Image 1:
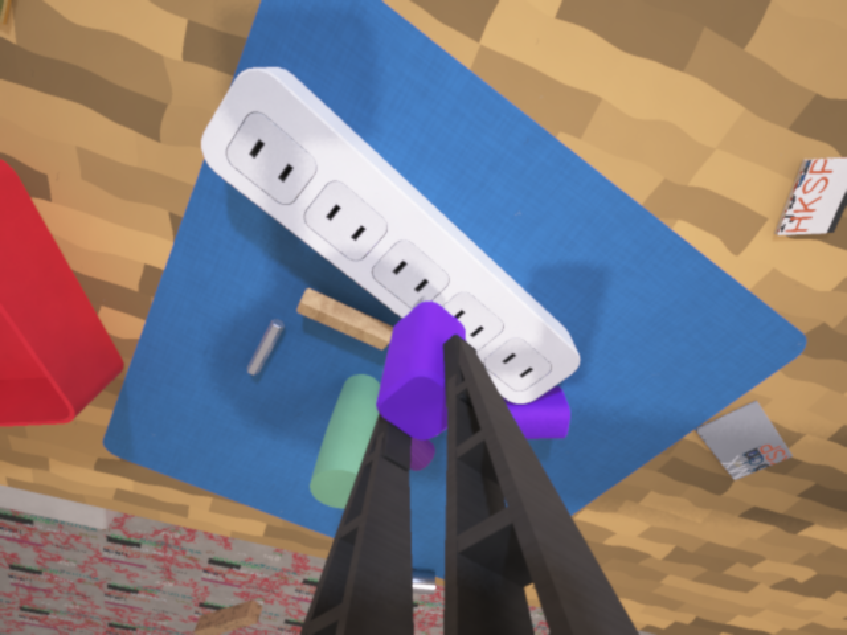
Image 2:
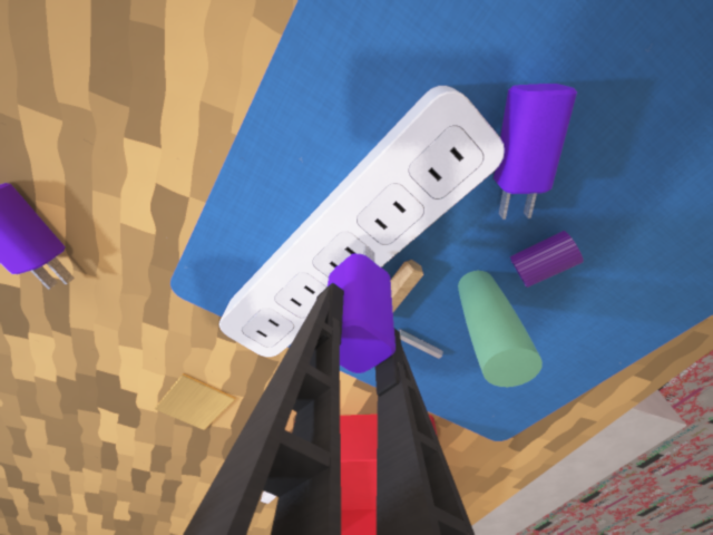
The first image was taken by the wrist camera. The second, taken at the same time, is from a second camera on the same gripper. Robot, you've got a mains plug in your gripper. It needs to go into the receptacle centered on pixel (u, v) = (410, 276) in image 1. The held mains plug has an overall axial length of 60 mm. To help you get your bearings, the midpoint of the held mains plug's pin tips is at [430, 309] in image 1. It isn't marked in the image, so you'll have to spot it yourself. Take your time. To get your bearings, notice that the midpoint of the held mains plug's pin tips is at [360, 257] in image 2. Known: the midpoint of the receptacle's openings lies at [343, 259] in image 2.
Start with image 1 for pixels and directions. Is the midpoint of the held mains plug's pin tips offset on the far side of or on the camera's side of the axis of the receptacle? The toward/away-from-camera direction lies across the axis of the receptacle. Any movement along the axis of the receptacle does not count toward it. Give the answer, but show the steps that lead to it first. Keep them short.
Image 1: tip at [430, 309], receptacle at [410, 276]
Image 2: tip at [360, 257], receptacle at [343, 259]
Let g be the gap along the axis, d the offset away from image 1's camera, and s the offset to the right in image 1
s ≈ 9.5 mm
In image 1 it looks 12.8 mm out along the axis: 0.44 g + 0.9 d - 0.05 s = 12.8
In image 2 it looks -1.8 mm out along the axis: 0.53 g - 0.04 d - 0.84 s = -1.8
Solving: g = 12.3 mm, d = 8.7 mm
Answer: Far side
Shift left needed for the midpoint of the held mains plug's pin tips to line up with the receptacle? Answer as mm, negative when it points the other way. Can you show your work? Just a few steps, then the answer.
Tip at [430, 309], receptacle at [410, 276]
Gap along the axis ≈ 12.2 mm
Pushed straight in, it lands at [431, 295]
Its miss has a component of 21.6 px right
Scale that way ≈ 2.27 px/mm
Offset = 21.6 / 2.27 = 9.5 mm
Answer: 9.5
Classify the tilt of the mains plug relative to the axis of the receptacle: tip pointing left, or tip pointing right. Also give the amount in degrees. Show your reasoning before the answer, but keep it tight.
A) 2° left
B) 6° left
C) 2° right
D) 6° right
Tip at [430, 309]
50 mm back along its center line: [423, 387]
If it were straight, that would be at [429, 388]
The difference has a component of 5.8 px left
At about 3.13 px/mm, that's 5.8 / 3.13 = 1.9 mm
Its rear end leans asin(1.9 / 50) = 2° that way, so its tip points right
Answer: C
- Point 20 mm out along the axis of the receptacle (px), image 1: [408, 299]
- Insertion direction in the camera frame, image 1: [0.02, -0.52, 0.85]
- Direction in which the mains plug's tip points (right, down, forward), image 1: [0.06, -0.51, 0.86]
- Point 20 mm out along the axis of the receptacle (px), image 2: [340, 280]
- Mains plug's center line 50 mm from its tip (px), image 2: [357, 330]
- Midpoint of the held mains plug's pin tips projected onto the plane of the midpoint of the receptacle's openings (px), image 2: [360, 244]
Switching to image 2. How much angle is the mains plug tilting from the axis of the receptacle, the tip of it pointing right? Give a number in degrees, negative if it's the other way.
1
